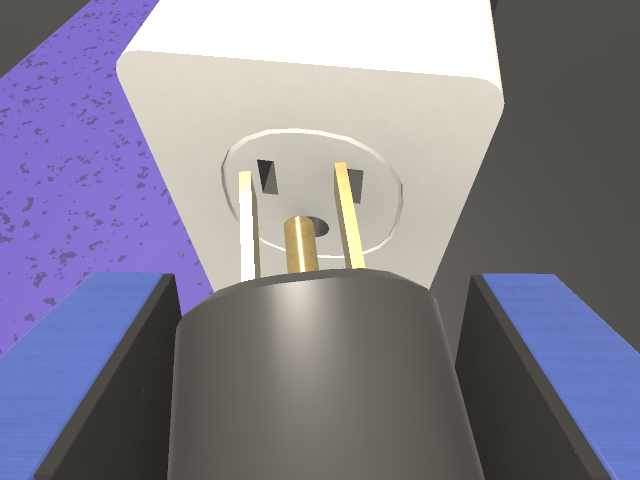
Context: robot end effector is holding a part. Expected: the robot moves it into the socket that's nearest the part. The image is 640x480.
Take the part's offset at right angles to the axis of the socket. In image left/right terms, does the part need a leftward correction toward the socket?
No
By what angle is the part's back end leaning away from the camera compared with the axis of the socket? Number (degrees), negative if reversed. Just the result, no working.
1
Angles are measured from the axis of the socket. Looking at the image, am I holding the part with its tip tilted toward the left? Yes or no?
Yes
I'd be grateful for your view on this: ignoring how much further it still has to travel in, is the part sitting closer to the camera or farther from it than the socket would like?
closer
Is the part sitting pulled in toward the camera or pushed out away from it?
Pulled in toward the camera, 2.2 mm.
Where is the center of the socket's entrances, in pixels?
(311, 204)
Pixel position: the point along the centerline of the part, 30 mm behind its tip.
(318, 412)
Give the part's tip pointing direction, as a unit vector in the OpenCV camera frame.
[-0.11, -0.86, 0.51]
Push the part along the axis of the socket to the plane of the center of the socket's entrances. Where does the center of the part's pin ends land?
(298, 192)
